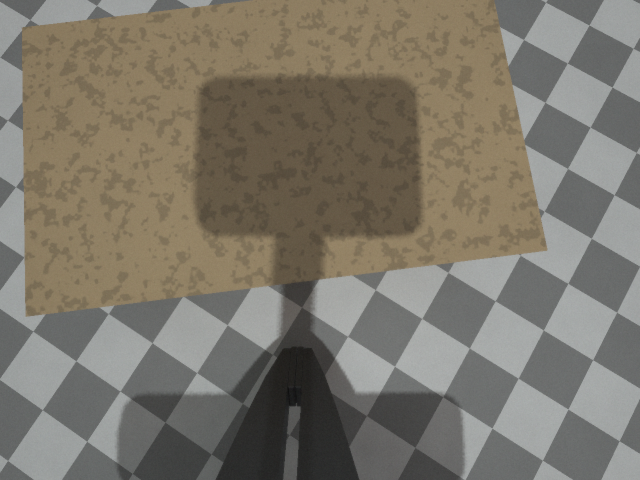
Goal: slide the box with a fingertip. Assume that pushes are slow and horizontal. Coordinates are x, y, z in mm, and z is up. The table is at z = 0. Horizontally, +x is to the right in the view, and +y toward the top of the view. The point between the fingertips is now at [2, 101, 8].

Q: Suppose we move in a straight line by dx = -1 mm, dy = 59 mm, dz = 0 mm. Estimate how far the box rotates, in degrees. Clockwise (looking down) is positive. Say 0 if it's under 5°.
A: 0

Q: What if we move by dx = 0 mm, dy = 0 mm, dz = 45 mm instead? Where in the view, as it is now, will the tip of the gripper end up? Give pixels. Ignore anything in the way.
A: [286, 395]
